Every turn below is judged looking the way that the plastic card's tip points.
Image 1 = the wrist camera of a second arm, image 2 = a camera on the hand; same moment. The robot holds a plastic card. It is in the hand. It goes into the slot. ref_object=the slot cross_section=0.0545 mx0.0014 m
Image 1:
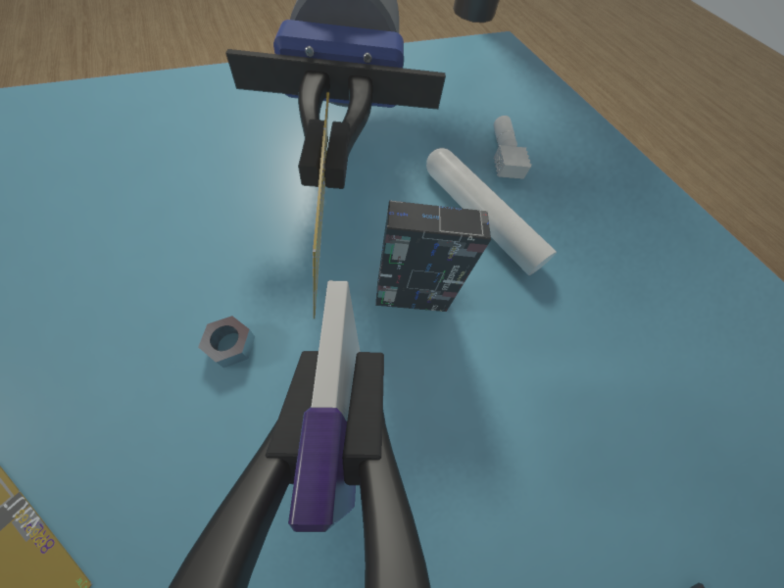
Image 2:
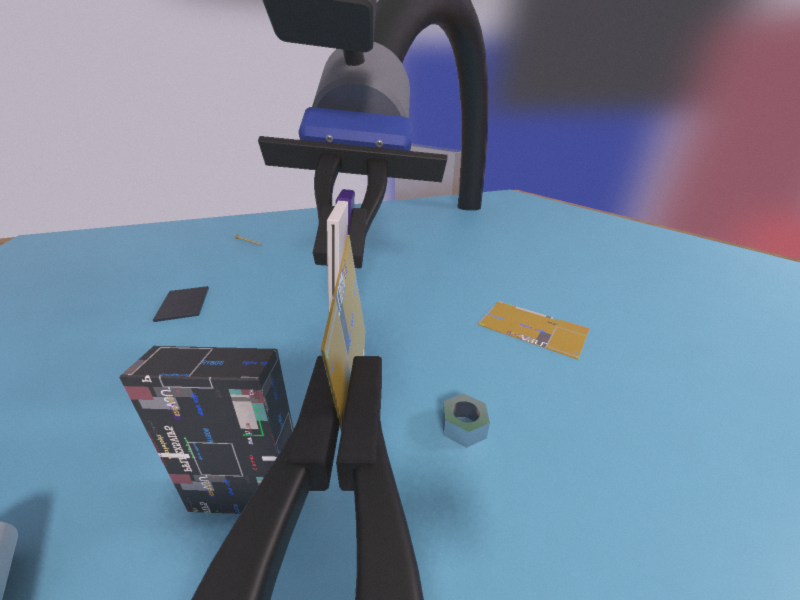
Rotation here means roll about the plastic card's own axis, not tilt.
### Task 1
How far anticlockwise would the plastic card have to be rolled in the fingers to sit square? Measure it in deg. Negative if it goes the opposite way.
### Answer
-6
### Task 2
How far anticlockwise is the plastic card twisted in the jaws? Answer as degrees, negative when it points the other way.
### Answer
6
